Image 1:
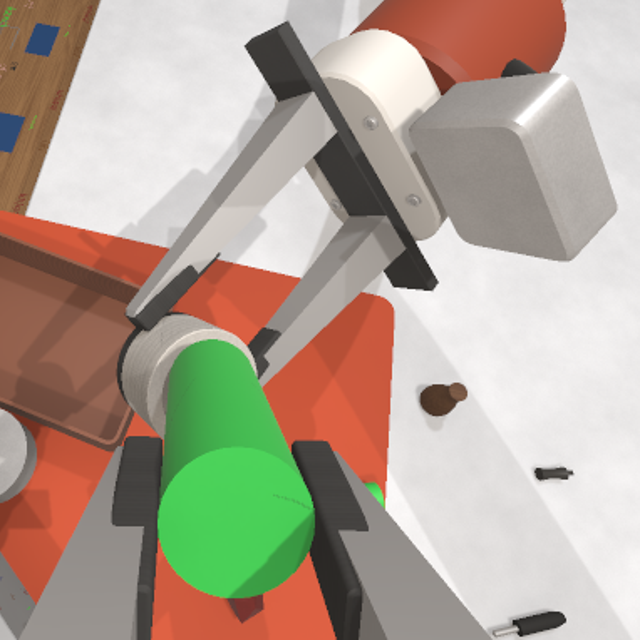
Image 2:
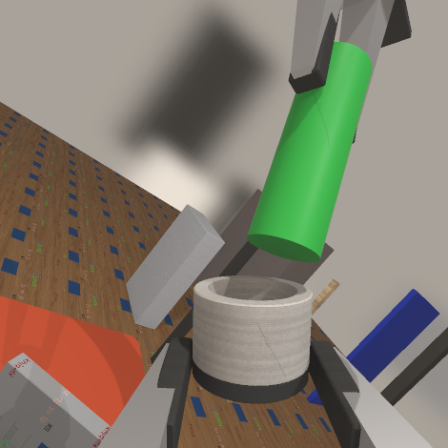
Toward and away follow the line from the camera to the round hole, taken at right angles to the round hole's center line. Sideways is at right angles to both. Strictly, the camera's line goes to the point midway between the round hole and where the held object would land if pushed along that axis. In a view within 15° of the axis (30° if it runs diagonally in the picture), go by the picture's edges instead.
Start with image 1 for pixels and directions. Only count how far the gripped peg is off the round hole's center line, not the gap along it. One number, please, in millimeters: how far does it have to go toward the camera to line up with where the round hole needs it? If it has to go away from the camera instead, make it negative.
-7.9 mm
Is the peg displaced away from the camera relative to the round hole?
No
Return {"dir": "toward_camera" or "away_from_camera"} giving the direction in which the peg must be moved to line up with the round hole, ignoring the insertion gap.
{"dir": "away_from_camera"}
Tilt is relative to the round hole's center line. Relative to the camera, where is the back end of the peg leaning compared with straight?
Toward the camera
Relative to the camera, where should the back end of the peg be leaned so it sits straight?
Away from the camera
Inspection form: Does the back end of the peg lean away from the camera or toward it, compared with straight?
The back end leans 22° toward the camera.
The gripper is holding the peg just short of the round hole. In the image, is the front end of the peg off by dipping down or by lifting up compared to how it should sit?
up
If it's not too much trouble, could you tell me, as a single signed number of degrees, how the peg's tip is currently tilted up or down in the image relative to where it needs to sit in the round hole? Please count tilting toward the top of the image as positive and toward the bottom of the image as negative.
+13°
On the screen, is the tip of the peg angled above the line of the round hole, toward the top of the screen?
Yes
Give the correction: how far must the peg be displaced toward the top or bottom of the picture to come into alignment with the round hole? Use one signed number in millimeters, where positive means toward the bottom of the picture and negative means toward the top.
+2.9 mm
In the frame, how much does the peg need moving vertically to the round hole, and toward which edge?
2.9 mm, toward the bottom edge
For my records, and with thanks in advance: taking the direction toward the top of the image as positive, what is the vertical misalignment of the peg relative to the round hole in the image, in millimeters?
+2.9 mm
